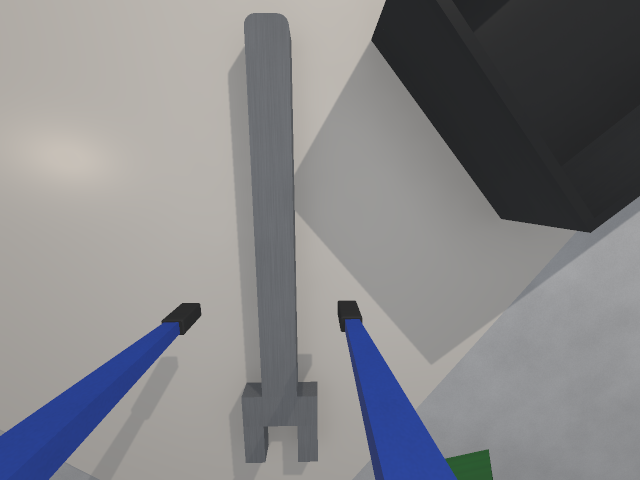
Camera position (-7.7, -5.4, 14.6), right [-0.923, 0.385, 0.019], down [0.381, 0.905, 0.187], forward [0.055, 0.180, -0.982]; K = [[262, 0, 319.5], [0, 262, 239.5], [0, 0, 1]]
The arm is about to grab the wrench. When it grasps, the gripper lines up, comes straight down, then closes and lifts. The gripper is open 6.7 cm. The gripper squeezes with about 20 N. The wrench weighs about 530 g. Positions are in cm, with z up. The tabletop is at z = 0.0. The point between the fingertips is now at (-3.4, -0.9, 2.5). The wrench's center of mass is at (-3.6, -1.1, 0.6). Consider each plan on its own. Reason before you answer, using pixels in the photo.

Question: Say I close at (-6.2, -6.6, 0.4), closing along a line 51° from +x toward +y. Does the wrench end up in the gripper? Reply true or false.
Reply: Open fingertips: (263, 239) and (296, 113)
Their height above the table: 0.4 cm
Way in: a finger hits the wrench at (255, 241).
Answer: false

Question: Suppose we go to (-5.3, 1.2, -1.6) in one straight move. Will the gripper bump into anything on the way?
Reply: Path of the gripper's tip: (269, 308) to (319, 298)
Height above the table: 2.5 cm to -1.6 cm
After 3.1 cm, a finger hits the table at (374, 295).
Answer: Yes

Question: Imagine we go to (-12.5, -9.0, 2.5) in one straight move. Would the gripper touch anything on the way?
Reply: Path of the gripper's tip: (269, 308) to (386, 63)
Height above the table: 2.5 cm to 2.5 cm
After 9.8 cm, a finger hits the tray at (482, 95).
Answer: Yes.

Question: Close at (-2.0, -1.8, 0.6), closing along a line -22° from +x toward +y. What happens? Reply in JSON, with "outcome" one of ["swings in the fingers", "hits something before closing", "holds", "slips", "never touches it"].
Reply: Open fingertips: (185, 291) and (305, 289)
Their height above the table: 0.6 cm
Way in: clear.
The fingers overlap it by 0.6 cm from their tips.
Width at the pads: 1.9 cm
Once gripped, the pads press on it head-on.
Weight: about 530 g
Center of mass: (277, 290), 0.1 cm horizontally from the middle of where it's gripped
The pads can hold that.
Answer: {"outcome": "holds"}

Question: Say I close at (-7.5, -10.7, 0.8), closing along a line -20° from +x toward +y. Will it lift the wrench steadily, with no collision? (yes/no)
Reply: Open fingertips: (198, 90) and (337, 84)
Their height above the table: 0.8 cm
Way in: clear.
The fingers overlap it by 0.4 cm from their tips.
Width at the pads: 1.9 cm
Once gripped, the pads press on it head-on.
Weight: about 530 g
Center of mass: (277, 290), 10.4 cm horizontally from the middle of where it's gripped
That's more twist than the pads can resist.
Answer: no

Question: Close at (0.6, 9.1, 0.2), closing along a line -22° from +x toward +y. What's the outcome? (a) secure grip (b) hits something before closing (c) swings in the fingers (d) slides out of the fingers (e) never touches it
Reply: Open fingertips: (232, 448) and (334, 445)
Their height above the table: 0.2 cm
Way in: clear.
The fingers overlap it by 1.0 cm from their tips.
Width at the pads: 4.4 cm
Once gripped, the pads press on it head-on.
Weight: about 530 g
Center of mass: (277, 290), 11.0 cm horizontally from the middle of where it's gripped
That's more twist than the pads can resist.
Answer: c
